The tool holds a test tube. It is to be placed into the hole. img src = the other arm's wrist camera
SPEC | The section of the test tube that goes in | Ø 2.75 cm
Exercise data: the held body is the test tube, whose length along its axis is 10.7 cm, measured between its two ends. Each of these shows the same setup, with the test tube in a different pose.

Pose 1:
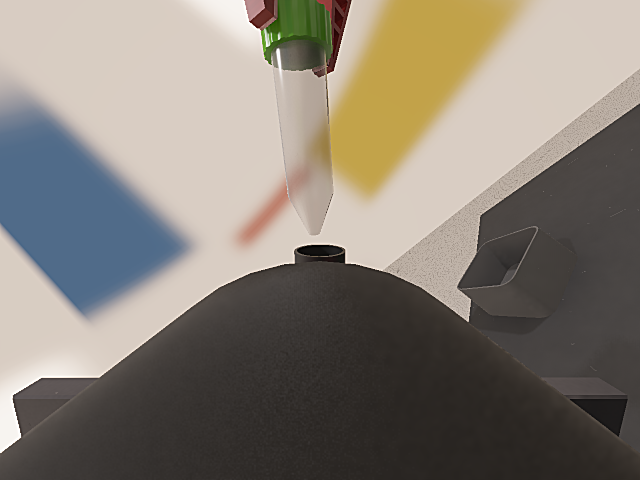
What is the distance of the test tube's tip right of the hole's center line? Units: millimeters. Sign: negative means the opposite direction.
-4

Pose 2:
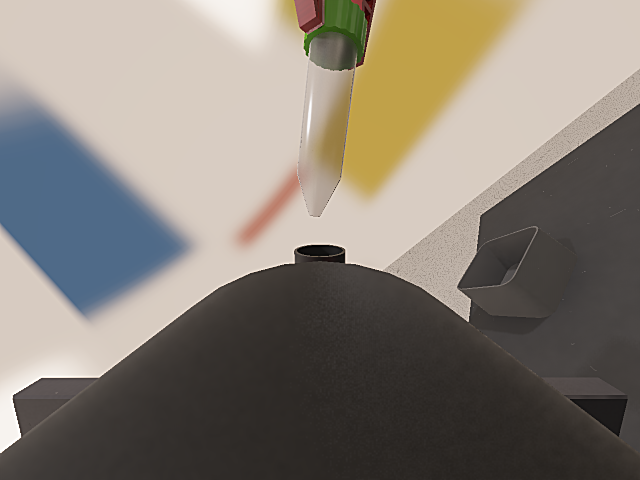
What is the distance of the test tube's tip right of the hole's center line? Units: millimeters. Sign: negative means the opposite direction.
-3

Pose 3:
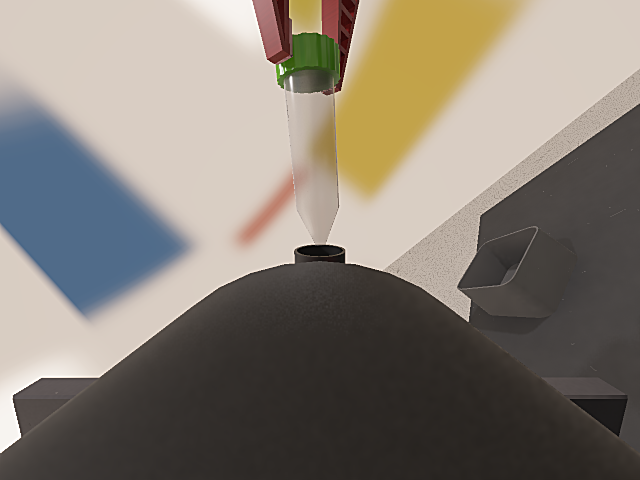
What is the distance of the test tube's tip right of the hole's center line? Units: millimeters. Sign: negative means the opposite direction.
0

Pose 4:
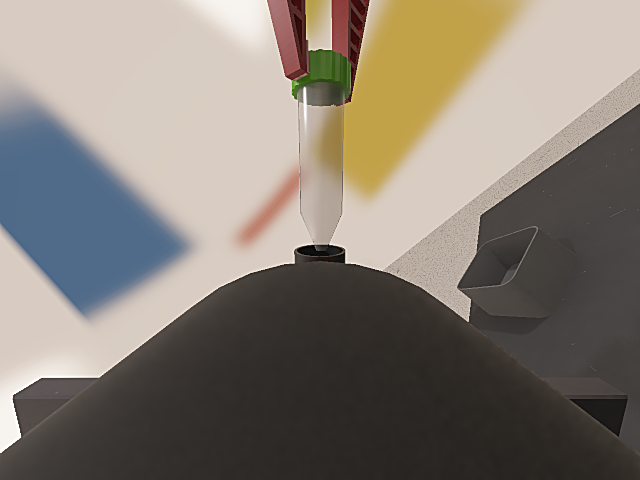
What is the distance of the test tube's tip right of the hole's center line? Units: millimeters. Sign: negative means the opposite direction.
1

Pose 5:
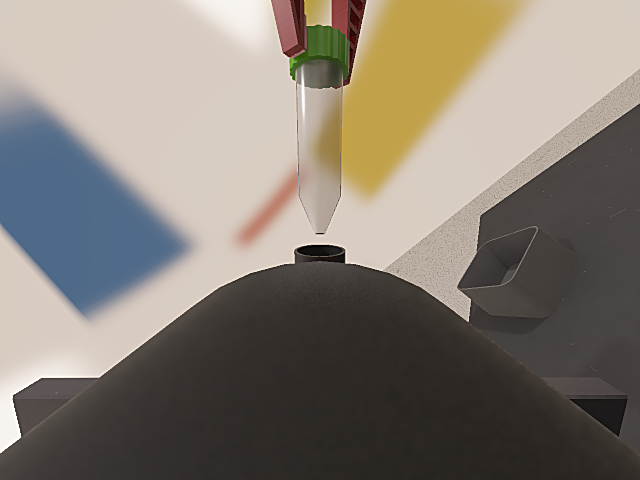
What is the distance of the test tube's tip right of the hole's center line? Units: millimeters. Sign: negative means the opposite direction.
0

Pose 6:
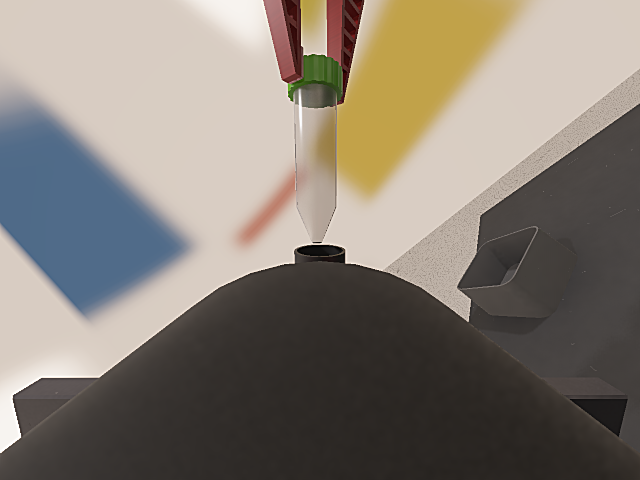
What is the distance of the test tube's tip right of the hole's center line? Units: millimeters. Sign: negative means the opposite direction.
-2

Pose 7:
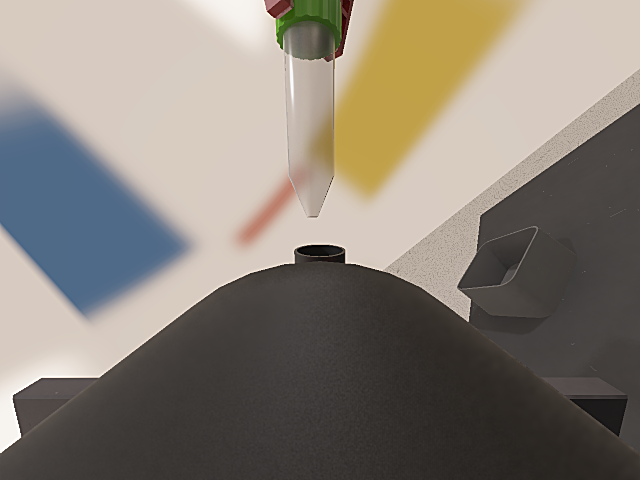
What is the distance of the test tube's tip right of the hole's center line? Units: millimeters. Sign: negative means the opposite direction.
-5

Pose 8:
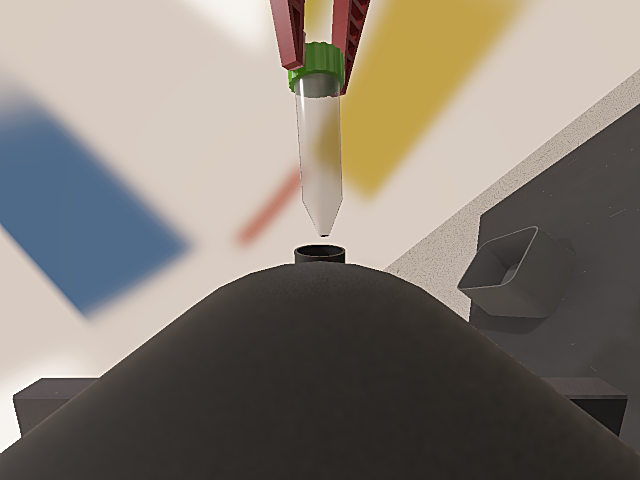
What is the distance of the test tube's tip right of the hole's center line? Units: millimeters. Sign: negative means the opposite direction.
3
